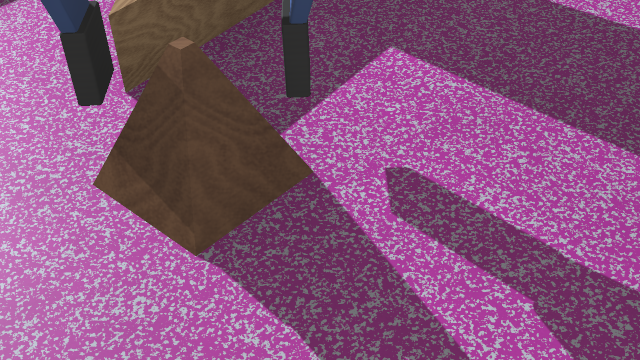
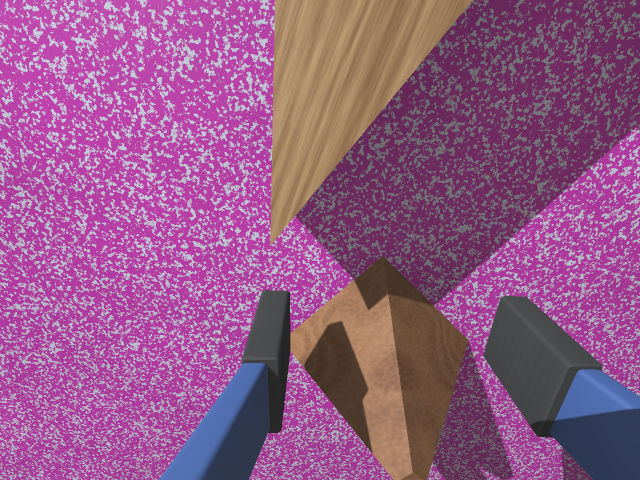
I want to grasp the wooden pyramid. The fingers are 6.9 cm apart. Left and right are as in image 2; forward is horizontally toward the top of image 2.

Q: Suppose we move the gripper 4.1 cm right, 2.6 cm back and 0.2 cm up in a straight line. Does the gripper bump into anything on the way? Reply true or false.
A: true
